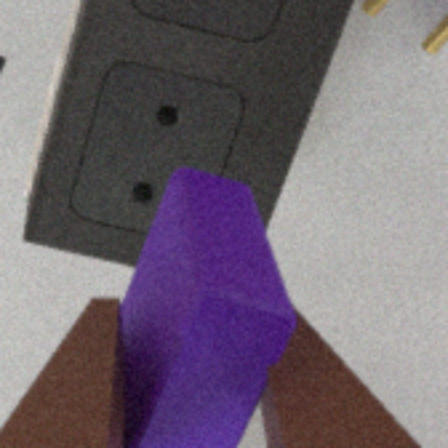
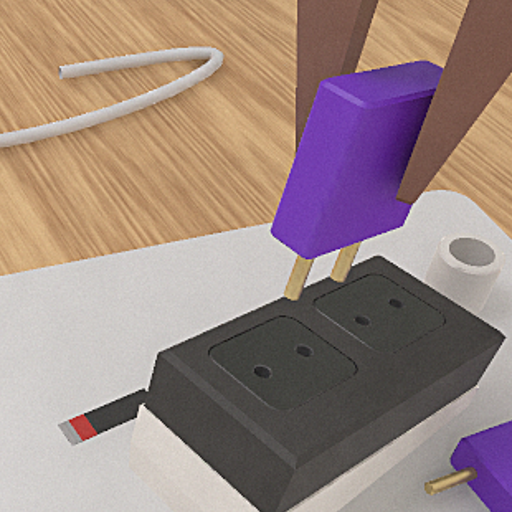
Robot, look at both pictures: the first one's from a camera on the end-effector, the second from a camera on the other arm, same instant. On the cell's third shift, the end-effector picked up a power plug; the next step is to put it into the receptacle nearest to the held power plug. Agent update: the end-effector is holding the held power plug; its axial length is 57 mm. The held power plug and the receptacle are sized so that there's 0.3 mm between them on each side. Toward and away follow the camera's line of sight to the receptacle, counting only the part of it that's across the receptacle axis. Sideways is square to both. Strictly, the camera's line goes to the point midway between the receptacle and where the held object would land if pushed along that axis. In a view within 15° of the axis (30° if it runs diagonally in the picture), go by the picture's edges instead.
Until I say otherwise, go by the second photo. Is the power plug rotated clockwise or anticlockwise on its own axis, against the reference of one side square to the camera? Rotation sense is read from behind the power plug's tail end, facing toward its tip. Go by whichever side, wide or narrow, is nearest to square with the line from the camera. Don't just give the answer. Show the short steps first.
Across its tip, its midline runs from (308, 283) to (320, 291)
Square to the camera, that would run from (307, 284) to (322, 289)
So it's rolled about 30° clockwise
=> clockwise
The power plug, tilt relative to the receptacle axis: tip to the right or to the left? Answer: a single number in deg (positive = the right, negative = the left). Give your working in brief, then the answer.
Tip at (314, 287)
50 mm back along its center line: (385, 111)
If it were straight, that would be at (385, 111)
The difference has a component of 0.0 px to the right
At about 4.45 px/mm, that's 0.0 / 4.45 = 0.0 mm
Its tail end leans asin(0.0 / 50) = 0° that way
=> 0
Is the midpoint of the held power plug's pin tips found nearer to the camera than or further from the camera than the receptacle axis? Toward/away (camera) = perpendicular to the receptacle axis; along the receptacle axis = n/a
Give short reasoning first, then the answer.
The second photo: tip at (314, 287), receptacle at (283, 360)
The first photo: tip at (168, 223), receptacle at (155, 155)
Let g be the gap along the axis, d the offset away from the second photo's camera, and s the offset to the right in the second photo
s ≈ 0.3 mm
In the second photo it looks 21.3 mm out along the axis: 0.8 g + 0.59 d = 21.3
In the first photo it looks 13.3 mm out along the axis: 0.4 g - 0.91 d - 0.05 s = 13.3
Solving: g = 28.3 mm, d = -2.2 mm
=> nearer
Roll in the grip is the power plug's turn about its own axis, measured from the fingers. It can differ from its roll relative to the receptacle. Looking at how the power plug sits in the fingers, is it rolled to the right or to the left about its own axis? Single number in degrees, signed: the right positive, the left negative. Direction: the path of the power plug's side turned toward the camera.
-23
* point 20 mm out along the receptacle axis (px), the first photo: (161, 195)
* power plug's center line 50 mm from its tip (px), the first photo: (194, 384)
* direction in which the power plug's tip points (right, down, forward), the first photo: [0.02, -0.38, 0.92]
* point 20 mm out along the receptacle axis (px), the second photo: (305, 306)
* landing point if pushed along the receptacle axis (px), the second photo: (283, 364)
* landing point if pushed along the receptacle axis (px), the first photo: (158, 163)
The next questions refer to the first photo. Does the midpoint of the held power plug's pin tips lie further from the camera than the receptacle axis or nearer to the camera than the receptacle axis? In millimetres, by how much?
further, 2.1 mm
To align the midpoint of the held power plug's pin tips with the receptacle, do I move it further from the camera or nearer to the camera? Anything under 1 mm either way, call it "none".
nearer
